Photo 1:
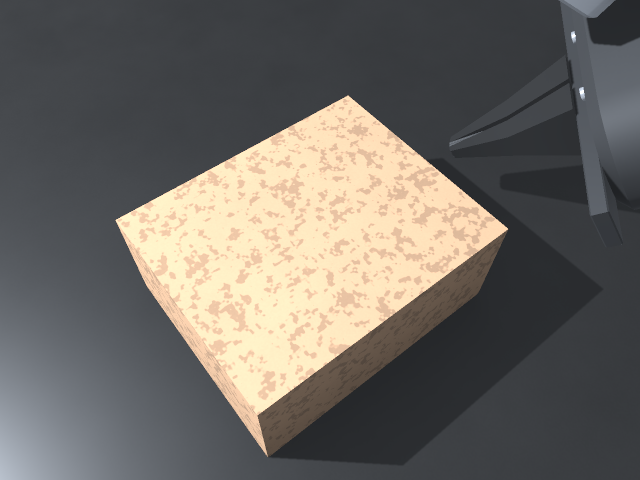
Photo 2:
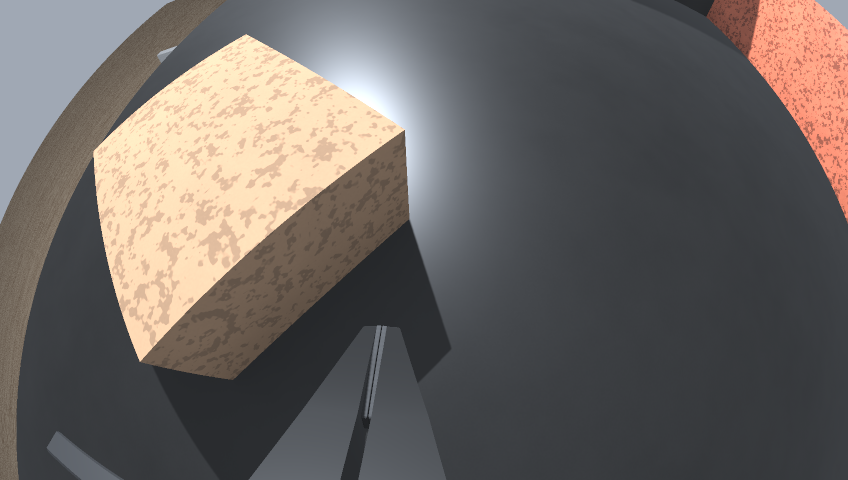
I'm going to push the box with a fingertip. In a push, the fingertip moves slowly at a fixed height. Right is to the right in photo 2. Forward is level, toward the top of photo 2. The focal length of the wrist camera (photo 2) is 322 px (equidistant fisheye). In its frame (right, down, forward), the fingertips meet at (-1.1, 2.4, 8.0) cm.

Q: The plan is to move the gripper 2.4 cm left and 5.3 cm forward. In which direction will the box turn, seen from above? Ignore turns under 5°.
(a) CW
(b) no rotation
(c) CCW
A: c
